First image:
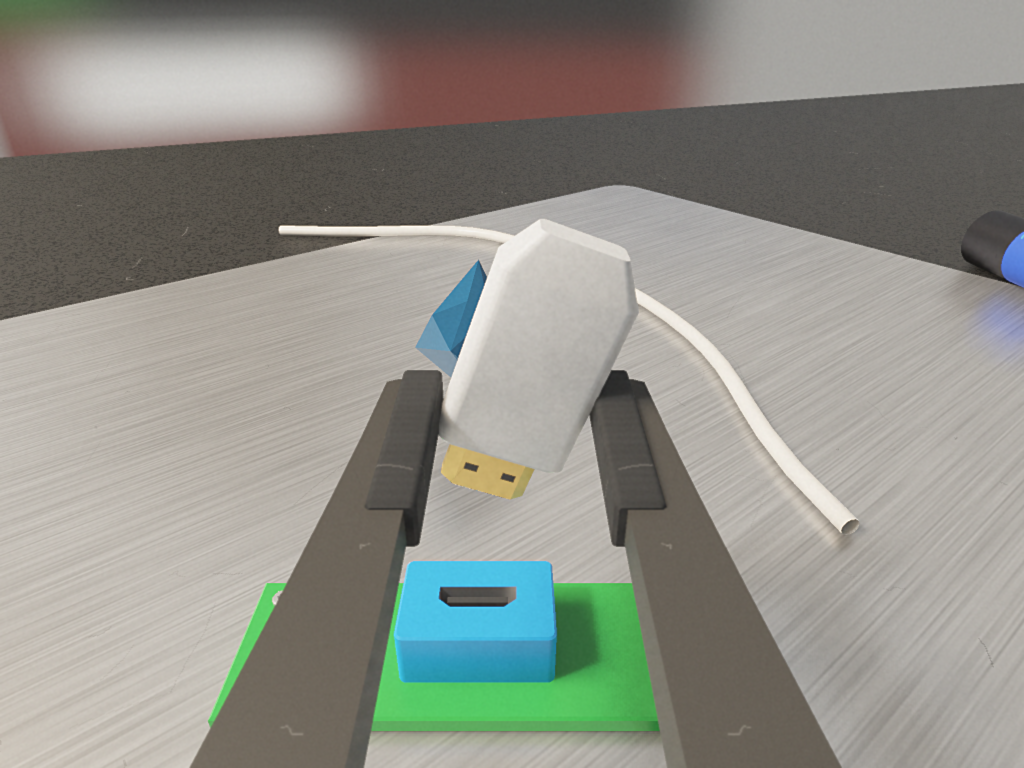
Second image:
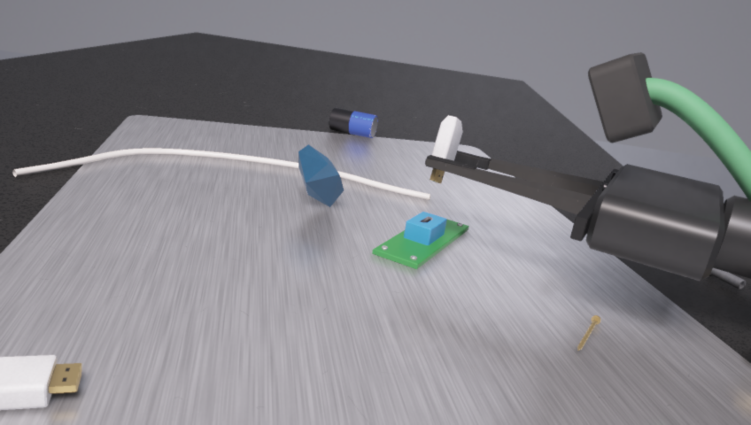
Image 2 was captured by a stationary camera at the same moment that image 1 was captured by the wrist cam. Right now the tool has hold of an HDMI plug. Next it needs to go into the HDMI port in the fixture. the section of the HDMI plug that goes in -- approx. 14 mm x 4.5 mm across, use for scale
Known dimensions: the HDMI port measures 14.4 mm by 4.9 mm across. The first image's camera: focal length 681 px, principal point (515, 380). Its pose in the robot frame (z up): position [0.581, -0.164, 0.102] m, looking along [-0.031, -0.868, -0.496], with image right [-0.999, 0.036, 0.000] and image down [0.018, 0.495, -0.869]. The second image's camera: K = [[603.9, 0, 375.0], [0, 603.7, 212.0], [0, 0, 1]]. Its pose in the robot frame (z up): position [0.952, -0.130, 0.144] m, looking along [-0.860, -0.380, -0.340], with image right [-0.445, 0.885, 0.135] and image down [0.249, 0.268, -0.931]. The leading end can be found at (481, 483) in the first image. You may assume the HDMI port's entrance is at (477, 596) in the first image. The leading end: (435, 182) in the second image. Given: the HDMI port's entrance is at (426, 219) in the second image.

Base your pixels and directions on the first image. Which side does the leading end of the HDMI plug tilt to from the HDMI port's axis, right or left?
left
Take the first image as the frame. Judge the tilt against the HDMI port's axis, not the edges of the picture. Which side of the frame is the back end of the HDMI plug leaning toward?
Right
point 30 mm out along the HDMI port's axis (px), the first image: (472, 465)
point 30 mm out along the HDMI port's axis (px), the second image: (434, 177)
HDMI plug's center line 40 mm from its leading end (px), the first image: (574, 264)
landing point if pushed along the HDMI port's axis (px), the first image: (485, 600)
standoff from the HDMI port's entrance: 27.0 mm
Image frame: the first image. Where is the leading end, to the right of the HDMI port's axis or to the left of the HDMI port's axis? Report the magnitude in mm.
right, 1.4 mm
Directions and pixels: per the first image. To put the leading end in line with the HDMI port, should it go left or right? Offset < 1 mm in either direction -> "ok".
left
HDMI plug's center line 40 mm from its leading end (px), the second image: (453, 124)
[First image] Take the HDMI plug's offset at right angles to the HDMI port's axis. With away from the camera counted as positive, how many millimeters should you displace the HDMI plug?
1.1 mm
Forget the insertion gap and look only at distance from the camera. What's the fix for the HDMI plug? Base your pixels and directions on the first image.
Move it away from the camera.
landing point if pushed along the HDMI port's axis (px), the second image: (429, 219)
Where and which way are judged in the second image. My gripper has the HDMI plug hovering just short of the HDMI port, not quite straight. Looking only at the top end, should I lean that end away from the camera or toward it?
Toward the camera.
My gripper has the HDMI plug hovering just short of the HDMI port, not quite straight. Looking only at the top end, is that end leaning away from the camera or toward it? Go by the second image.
Away from the camera.
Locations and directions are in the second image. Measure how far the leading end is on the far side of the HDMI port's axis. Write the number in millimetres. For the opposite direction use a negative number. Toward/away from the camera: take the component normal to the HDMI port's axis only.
+1.0
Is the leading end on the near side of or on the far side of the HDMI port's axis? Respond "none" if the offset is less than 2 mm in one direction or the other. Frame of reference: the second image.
none
